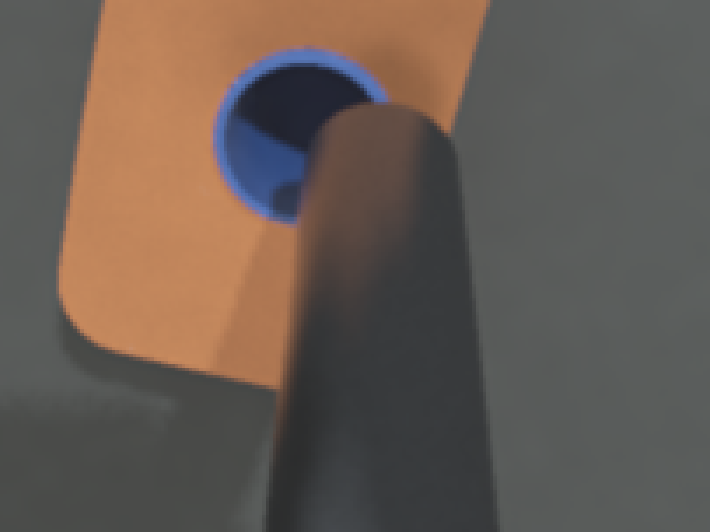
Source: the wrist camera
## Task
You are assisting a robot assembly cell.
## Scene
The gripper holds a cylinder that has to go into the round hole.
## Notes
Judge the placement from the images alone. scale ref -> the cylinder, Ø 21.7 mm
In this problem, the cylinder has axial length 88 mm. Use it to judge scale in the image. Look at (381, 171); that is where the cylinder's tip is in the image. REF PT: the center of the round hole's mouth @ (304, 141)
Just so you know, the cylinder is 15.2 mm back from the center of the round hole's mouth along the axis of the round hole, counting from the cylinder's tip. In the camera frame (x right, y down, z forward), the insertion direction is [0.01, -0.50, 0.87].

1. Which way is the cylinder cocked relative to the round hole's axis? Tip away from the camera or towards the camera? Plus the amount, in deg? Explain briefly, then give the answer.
If it were straight, the cylinder would be seen about 18° from end-on
It's seen about 29° from end-on
Its rear end leans 29 - 18 = 11° away from the camera, so its tip points towards the camera
So: Towards, 11°
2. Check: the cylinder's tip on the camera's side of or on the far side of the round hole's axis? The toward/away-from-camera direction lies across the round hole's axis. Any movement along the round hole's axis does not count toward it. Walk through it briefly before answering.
Tip at (381, 171), round hole at (304, 141)
Gap along the axis ≈ 15.2 mm
Pushed straight in, it lands at (381, 141)
Its miss has a component of 9.6 px towards the camera
Scale that way ≈ 6.26 px/mm
Offset = 9.6 / 6.26 = 1.5 mm
So: Camera's side
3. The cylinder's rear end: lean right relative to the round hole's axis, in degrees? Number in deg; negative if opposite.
2
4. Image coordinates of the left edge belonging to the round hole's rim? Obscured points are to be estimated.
(224, 132)
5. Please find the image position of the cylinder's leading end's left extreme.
(304, 163)
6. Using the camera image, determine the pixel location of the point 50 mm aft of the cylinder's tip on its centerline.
(381, 403)
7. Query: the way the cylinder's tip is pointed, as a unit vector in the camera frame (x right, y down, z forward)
[0.01, -0.65, 0.76]
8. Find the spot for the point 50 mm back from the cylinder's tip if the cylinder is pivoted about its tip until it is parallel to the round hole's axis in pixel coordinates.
(379, 325)
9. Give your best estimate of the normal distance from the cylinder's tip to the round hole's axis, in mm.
11.7 mm
